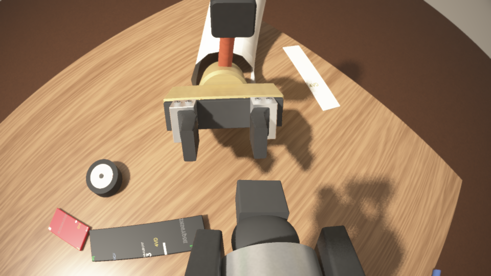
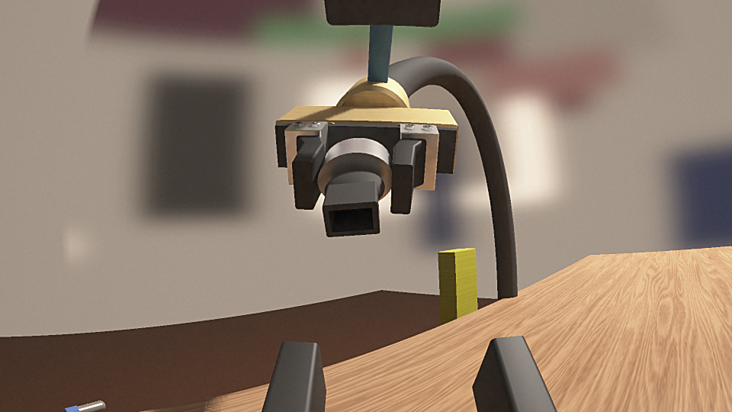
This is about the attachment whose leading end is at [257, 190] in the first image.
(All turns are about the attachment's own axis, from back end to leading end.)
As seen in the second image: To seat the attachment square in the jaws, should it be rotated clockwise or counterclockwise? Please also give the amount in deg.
Clockwise, 6 degrees
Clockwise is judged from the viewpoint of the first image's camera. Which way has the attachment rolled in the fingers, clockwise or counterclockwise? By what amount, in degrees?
Clockwise, 6 degrees
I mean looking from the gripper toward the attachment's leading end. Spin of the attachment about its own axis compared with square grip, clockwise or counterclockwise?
Clockwise
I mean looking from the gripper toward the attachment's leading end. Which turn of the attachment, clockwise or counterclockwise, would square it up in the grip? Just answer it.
Counterclockwise
